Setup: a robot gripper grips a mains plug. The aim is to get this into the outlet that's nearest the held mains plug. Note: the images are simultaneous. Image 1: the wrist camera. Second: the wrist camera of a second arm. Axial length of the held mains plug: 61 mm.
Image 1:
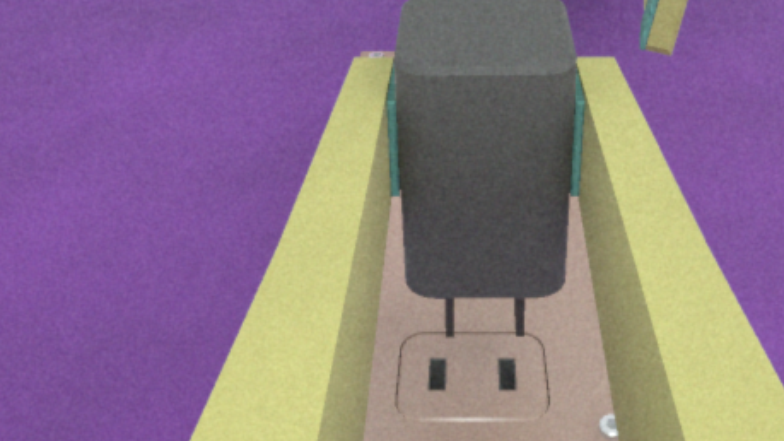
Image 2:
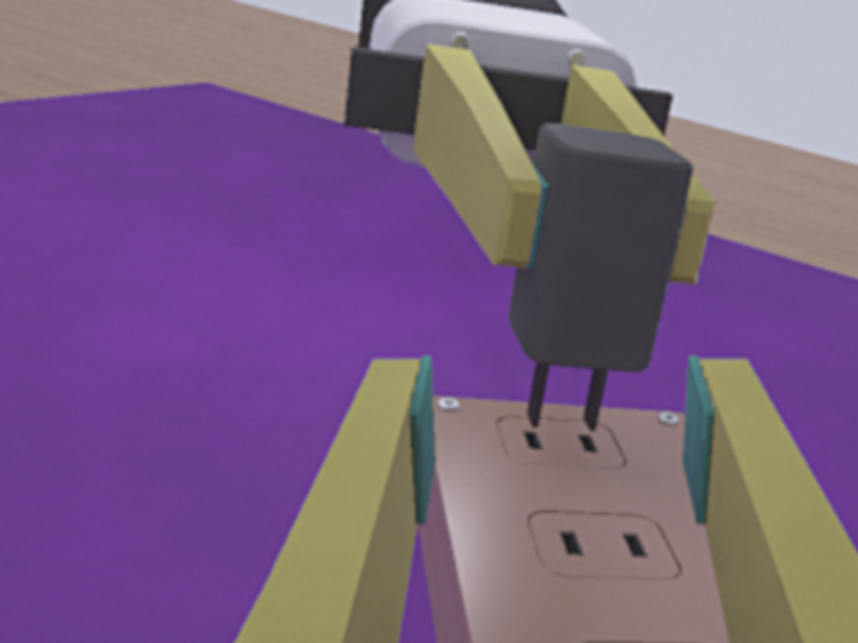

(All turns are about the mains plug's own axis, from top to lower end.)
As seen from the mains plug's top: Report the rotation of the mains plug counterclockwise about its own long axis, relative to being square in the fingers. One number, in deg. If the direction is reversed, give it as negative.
0
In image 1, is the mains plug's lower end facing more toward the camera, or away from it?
away
